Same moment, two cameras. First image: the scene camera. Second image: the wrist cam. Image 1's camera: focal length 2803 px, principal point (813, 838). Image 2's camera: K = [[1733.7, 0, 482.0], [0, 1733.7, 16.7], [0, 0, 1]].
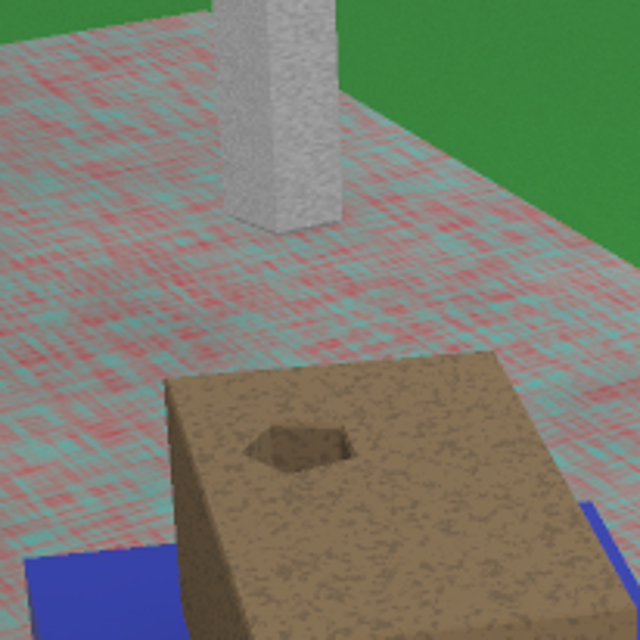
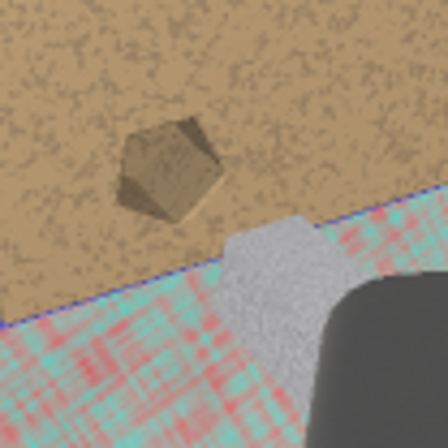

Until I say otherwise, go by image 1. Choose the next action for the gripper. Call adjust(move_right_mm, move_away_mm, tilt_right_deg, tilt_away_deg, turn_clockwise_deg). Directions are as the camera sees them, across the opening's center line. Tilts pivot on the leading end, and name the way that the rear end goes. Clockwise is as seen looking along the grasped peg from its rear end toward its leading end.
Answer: adjust(0.1, 0.0, 0, 1, 0)
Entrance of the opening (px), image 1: (298, 445)
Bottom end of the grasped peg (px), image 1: (286, 216)
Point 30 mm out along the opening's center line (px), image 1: (287, 213)
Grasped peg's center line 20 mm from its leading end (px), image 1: (279, 48)
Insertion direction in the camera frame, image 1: [-0.06, 0.82, 0.56]
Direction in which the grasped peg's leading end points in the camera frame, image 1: [-0.06, 0.82, 0.57]
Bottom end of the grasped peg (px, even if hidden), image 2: (266, 270)
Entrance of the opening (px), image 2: (170, 173)
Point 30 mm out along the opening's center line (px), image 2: (267, 271)
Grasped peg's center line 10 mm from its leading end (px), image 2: (305, 308)
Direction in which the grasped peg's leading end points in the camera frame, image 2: [-0.50, -0.27, 0.82]
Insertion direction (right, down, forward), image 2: [-0.49, -0.27, 0.83]
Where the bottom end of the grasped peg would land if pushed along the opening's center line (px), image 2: (171, 173)
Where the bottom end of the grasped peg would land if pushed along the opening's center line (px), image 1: (297, 445)
